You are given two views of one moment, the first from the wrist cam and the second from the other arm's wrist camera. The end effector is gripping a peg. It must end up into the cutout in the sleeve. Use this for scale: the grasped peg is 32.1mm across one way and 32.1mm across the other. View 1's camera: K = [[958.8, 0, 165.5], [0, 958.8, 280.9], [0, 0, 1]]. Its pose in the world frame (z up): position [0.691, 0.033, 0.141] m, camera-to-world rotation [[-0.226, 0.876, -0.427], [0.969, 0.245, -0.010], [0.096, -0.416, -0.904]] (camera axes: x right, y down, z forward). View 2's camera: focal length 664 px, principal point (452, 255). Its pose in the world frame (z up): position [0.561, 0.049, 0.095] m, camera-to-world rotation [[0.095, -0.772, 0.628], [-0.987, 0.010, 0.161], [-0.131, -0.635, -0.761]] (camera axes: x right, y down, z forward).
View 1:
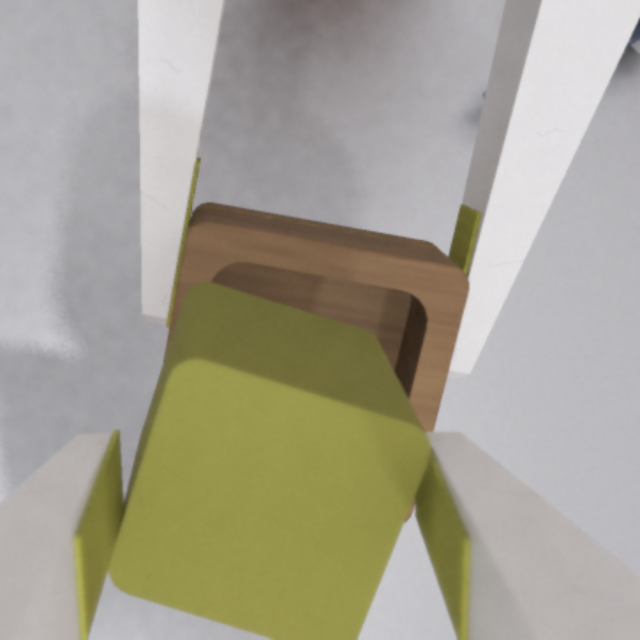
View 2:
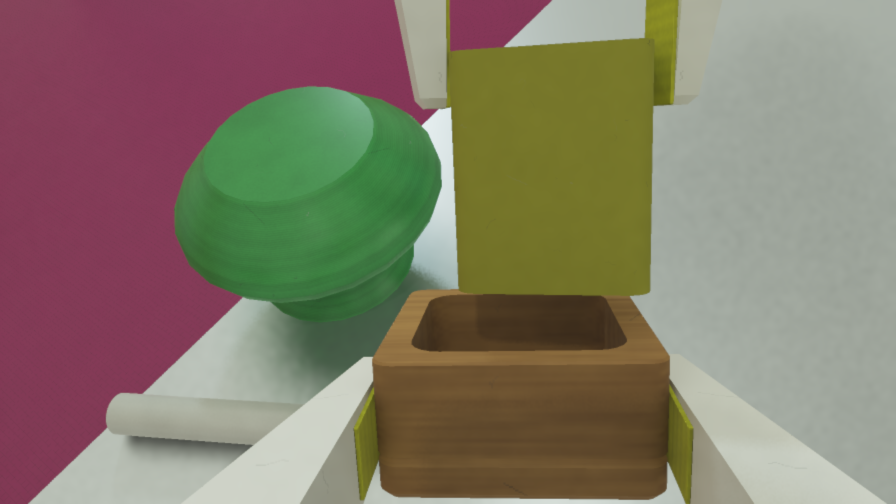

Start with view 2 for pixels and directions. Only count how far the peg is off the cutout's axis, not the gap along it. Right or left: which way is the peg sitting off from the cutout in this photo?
right
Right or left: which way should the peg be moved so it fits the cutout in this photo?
left
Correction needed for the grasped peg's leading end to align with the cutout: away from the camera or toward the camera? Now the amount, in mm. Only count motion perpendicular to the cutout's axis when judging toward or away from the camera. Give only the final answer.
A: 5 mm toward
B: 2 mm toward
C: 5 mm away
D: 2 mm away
B
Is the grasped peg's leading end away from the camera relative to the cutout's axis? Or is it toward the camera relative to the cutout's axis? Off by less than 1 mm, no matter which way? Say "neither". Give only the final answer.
Away
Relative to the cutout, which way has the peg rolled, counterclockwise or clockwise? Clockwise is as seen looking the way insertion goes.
Clockwise
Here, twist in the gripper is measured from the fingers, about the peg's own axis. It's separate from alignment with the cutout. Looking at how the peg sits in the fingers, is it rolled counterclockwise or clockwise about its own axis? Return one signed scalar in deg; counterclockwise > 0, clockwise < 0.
-19
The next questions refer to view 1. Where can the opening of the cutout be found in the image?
(302, 379)
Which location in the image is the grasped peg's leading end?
(257, 398)
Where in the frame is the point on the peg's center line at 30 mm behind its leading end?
(262, 478)
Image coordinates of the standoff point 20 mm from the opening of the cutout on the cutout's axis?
(311, 424)
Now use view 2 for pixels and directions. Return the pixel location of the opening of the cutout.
(516, 318)
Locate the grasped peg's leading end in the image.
(556, 272)
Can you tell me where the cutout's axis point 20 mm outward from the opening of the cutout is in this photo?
(514, 212)
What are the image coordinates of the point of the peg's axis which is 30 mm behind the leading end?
(554, 109)
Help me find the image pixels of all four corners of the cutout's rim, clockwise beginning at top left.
(432, 295), (602, 292), (632, 349), (406, 352)
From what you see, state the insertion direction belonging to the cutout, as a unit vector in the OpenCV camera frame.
[0.04, 0.98, 0.20]
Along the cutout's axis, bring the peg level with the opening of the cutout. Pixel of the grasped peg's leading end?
(556, 314)
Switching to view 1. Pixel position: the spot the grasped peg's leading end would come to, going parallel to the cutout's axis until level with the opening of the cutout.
(255, 381)
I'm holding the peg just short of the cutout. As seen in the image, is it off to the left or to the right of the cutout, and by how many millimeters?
To the left, 8 mm
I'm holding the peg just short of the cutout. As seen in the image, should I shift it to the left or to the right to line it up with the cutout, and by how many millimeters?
To the right, 8 mm
